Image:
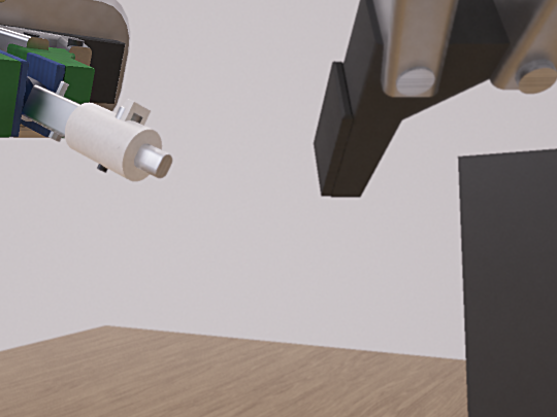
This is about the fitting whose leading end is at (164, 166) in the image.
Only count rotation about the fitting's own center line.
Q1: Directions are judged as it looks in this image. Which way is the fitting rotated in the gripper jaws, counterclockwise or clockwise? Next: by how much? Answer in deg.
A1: 19.6° clockwise
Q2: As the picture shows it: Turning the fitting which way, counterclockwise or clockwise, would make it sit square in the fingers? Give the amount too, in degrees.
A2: 19.6° counterclockwise
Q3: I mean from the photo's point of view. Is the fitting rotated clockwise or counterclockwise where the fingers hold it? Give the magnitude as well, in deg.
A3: 19.6° clockwise
